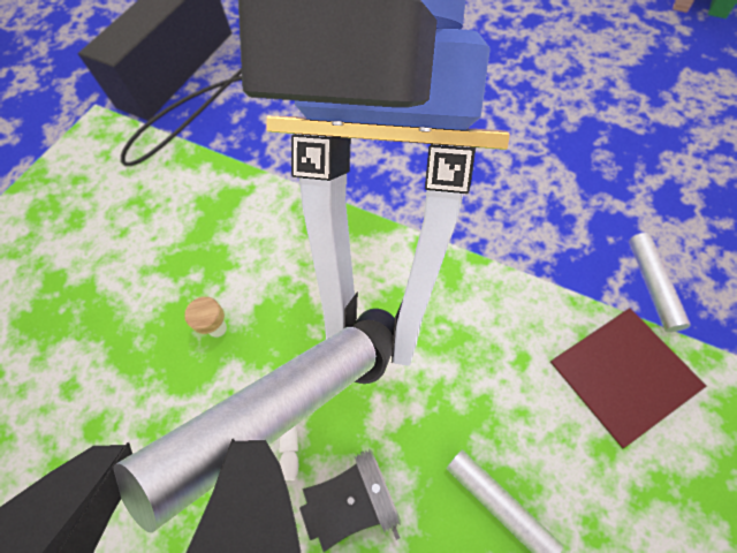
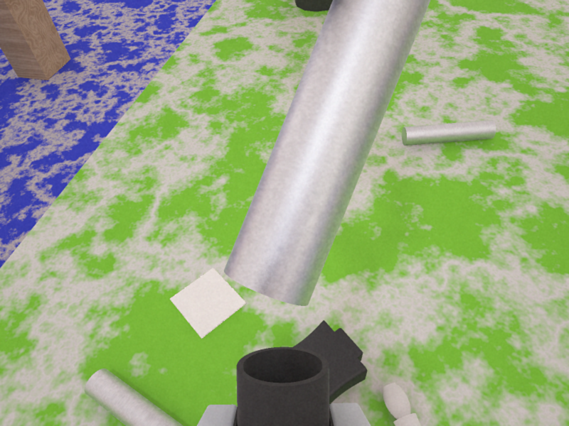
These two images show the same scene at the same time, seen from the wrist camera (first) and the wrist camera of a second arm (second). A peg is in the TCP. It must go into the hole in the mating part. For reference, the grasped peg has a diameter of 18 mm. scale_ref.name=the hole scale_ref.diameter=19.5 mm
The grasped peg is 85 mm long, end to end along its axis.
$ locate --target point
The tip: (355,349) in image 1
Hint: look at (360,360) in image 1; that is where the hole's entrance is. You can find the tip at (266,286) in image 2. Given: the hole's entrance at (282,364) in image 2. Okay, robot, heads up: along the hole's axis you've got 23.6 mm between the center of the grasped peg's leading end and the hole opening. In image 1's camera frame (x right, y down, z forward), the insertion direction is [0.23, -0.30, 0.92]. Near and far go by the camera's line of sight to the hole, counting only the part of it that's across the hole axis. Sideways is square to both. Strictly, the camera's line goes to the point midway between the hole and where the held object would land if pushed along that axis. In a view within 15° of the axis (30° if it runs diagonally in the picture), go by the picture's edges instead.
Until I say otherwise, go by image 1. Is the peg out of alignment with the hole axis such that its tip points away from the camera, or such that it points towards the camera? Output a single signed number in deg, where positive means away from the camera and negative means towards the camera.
-12
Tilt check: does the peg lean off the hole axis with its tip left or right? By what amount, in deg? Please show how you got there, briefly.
Tip at (355,349)
50 mm back along its center line: (250,420)
If it were straight, that would be at (308,432)
The difference has a component of 58.9 px left
At about 3.56 px/mm, that's 58.9 / 3.56 = 16.5 mm
Its rear end leans asin(16.5 / 50) = 19° that way, so its tip points right
=> 19 degrees right
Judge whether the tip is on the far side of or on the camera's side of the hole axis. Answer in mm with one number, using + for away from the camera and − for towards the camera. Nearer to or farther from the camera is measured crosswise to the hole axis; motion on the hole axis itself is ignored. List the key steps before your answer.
Image 1: tip at (355,349), hole at (360,360)
Image 2: tip at (266,286), hole at (282,364)
Let g be the gap along the axis, d the offset away from image 1's camera, and s the offset to the right in image 1
s ≈ -3.9 mm
In image 1 it looks -2.7 mm out along the axis: 0.53 g + 0.85 d + 0.02 s = -2.7
In image 2 it looks 14.6 mm out along the axis: 0.92 g + 0.37 d + 0.15 s = 14.6
Solving: g = 23.7 mm, d = -17.9 mm
=> -17.9
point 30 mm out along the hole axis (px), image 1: (340,399)
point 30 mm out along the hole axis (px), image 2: (281,242)
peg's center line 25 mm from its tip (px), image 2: (313,169)
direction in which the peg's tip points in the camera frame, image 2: [-0.37, 0.93, -0.01]
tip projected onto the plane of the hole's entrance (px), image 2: (267,402)
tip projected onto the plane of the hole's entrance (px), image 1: (370,324)
